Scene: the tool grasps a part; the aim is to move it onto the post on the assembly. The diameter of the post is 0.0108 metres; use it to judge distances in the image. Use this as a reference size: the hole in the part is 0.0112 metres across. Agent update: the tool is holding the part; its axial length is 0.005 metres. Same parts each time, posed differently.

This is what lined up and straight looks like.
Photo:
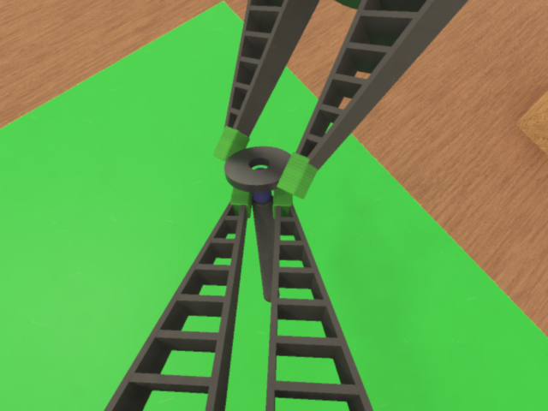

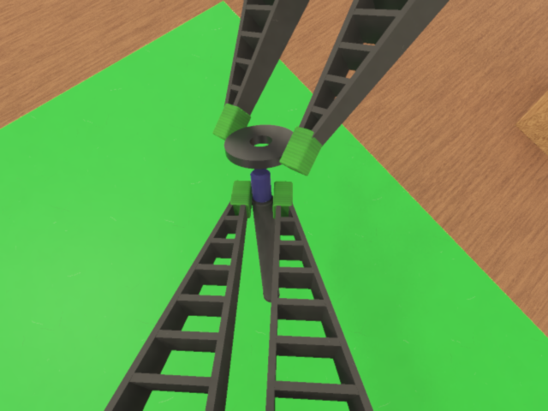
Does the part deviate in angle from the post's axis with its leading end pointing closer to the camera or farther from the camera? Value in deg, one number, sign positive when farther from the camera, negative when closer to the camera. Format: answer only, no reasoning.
0

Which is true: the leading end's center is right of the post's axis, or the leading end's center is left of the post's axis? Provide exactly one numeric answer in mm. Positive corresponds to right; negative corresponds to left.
1.8

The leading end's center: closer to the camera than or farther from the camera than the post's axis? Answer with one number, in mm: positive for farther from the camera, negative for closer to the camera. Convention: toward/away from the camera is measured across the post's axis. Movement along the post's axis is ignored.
2.1

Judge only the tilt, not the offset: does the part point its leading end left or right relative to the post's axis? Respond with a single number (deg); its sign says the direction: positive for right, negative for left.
0

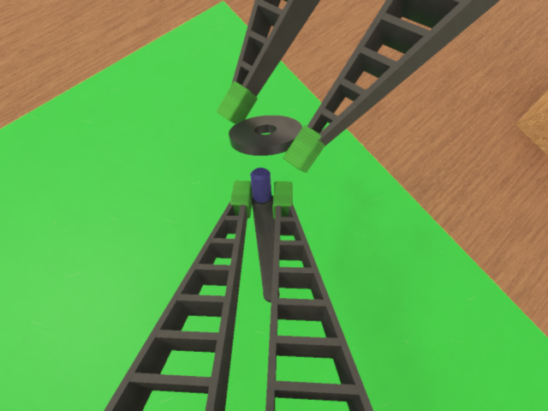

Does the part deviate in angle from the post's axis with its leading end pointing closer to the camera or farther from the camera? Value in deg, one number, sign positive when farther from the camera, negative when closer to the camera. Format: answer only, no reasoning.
-2

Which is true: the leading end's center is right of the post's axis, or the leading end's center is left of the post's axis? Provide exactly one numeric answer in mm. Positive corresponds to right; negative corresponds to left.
4.5

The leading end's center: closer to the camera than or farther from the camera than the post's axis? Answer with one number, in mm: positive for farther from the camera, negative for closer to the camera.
5.5

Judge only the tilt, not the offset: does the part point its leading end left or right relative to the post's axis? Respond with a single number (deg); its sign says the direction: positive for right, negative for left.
1

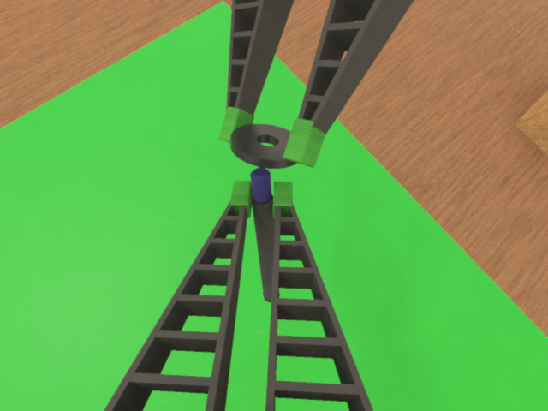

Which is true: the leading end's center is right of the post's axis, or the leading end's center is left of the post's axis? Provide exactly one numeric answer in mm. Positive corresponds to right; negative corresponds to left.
4.3

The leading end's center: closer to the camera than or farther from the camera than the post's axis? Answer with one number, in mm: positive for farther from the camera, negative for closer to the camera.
1.6

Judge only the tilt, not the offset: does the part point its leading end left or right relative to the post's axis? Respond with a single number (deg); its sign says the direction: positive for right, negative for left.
-11

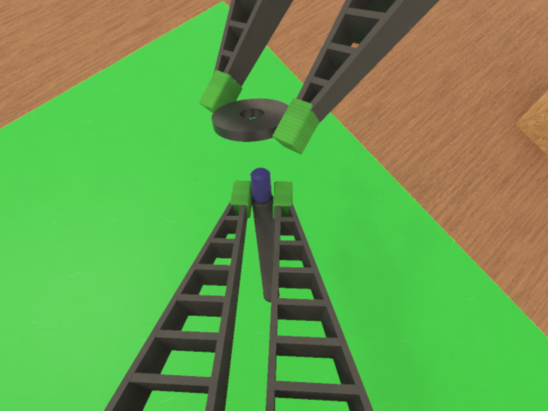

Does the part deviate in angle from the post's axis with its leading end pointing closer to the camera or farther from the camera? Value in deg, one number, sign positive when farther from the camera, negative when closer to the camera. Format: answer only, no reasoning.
0

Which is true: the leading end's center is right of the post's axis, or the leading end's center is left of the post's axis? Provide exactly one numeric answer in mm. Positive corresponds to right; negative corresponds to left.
-1.2

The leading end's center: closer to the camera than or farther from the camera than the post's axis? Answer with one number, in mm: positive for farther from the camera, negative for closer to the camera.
-0.8

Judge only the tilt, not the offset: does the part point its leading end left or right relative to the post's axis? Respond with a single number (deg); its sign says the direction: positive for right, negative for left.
0

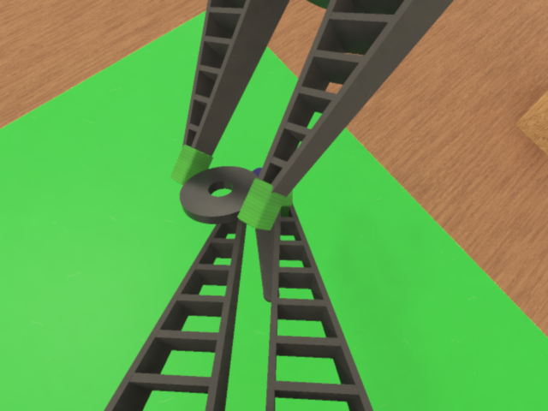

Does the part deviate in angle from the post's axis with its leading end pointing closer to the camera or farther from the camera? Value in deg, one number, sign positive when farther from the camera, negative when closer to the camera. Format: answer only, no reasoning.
0

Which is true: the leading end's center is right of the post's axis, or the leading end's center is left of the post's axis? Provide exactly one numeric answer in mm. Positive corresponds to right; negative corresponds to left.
-19.9

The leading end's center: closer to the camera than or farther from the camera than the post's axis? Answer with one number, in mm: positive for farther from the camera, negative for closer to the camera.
-19.8

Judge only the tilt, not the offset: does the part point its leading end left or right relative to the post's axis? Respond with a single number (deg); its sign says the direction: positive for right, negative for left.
0

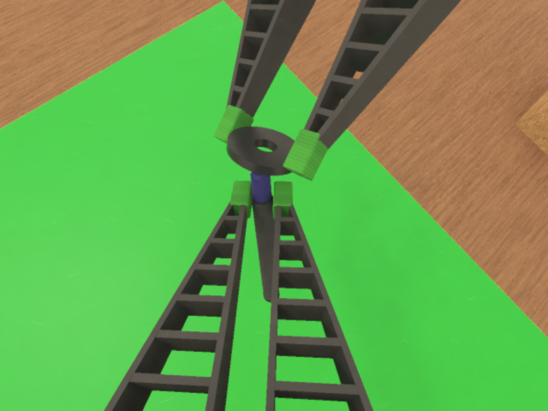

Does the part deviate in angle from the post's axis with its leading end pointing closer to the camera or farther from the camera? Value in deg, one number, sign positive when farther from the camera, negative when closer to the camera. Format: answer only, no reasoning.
1

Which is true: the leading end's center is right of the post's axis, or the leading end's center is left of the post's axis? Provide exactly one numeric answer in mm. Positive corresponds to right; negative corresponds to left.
2.7

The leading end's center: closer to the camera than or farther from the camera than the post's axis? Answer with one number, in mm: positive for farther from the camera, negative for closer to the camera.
-3.9

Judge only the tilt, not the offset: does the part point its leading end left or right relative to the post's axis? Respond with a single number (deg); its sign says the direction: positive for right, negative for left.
-16

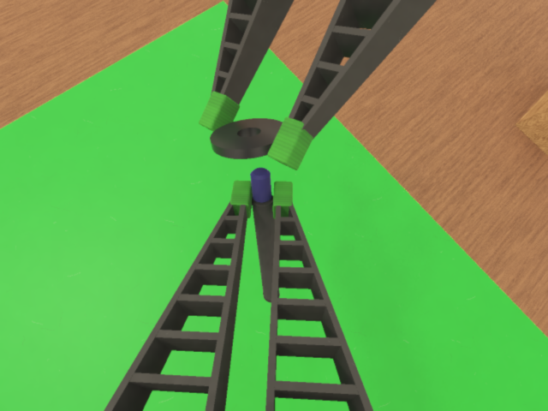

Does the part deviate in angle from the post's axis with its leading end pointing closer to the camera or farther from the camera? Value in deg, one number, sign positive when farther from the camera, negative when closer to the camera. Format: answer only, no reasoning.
-5

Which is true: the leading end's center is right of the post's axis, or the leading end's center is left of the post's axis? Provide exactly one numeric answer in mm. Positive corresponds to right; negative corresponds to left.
-3.3

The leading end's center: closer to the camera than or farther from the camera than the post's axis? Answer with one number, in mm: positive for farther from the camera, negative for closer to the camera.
-2.4

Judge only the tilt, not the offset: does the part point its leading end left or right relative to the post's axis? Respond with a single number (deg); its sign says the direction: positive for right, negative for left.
2
